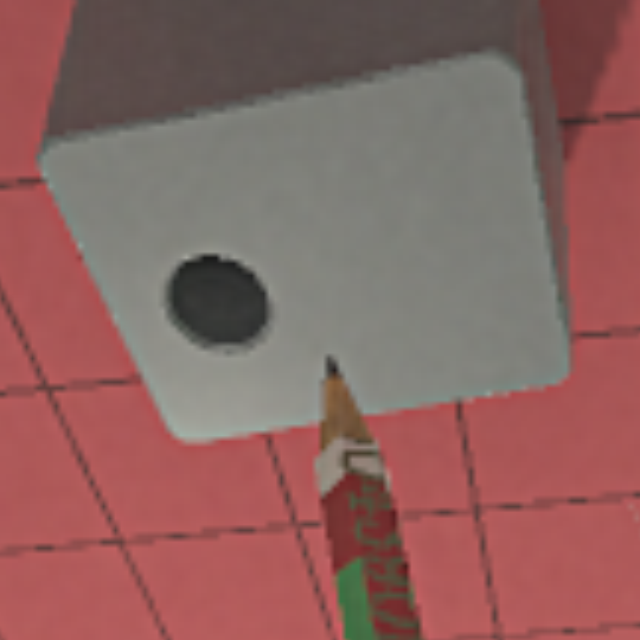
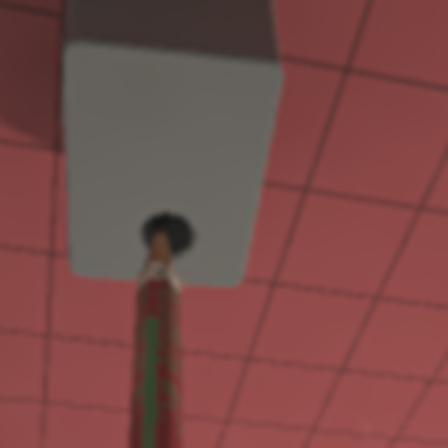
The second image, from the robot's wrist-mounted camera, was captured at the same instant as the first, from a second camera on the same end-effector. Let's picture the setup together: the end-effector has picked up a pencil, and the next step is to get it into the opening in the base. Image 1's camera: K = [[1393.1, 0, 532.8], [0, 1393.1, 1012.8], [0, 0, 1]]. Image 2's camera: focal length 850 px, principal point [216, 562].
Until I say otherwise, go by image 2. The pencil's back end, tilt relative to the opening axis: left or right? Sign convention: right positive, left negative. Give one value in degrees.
-1
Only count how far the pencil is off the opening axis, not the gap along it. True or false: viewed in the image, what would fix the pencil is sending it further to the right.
True
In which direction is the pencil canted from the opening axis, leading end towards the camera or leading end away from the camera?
Away
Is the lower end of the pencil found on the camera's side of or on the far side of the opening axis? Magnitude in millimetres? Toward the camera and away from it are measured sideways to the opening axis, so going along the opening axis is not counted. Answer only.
Camera's side, 17.9 mm
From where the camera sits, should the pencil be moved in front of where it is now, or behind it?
behind
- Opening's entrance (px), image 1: [219, 305]
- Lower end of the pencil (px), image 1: [329, 359]
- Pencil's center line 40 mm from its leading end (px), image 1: [372, 576]
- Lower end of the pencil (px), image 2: [160, 228]
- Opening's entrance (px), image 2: [166, 236]
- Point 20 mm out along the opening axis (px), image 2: [167, 292]
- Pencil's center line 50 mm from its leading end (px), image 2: [157, 363]
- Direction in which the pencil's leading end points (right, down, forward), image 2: [-0.03, -0.76, 0.65]
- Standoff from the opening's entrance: 19.0 mm
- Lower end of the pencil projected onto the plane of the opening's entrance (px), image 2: [159, 174]
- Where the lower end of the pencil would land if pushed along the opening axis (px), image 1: [337, 263]
